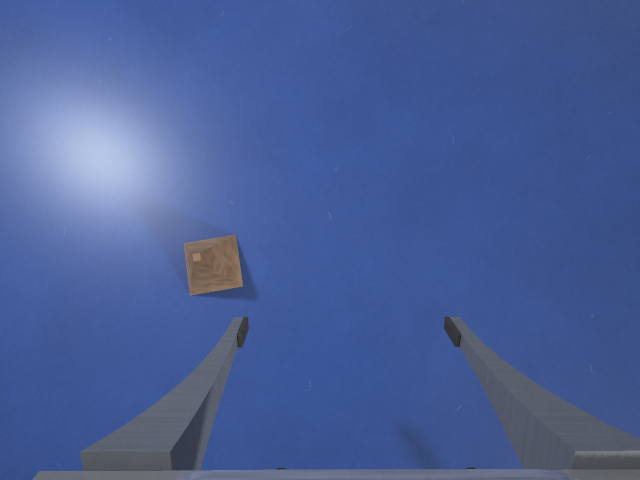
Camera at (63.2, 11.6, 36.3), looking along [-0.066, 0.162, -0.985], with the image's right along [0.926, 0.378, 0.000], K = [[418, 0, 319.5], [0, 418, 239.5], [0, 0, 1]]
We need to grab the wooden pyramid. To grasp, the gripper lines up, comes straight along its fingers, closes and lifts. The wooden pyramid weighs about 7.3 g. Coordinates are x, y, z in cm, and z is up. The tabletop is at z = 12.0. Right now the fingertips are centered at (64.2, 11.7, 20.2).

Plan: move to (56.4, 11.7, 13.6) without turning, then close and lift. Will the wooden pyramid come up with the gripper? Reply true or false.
true

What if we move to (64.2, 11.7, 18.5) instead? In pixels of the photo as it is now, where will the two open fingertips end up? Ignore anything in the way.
(255, 321) and (432, 321)

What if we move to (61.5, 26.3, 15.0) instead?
(324, 58) and (456, 58)
